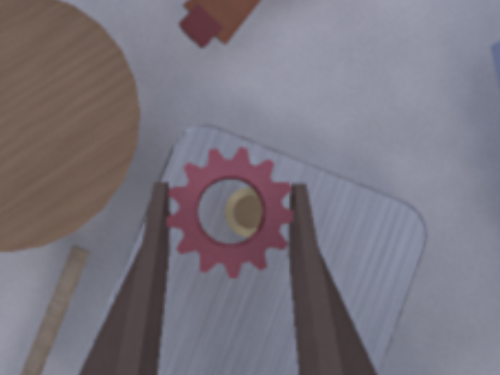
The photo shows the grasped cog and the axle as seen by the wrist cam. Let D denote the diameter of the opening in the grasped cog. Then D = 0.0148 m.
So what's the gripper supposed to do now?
Shift the grasped cog 5.1 mm to the right. Then push it straight on.
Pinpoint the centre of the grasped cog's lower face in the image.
(230, 211)
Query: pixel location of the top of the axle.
(250, 212)
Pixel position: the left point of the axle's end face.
(233, 212)
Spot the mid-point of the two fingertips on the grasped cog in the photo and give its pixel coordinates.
(229, 204)
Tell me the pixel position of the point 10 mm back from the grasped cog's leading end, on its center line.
(230, 211)
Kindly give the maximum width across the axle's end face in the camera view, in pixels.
34
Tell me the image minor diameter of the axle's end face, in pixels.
33
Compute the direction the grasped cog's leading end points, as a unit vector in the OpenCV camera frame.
[0.00, 0.14, 0.99]
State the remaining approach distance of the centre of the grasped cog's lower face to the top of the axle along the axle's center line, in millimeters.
Unclear when looking along the axis: about 6 to 26 mm. A look from the side would settle it.
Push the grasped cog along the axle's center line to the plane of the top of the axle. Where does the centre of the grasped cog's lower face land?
(229, 211)
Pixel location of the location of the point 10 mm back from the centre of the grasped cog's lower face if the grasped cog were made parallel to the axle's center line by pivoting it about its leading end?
(230, 211)
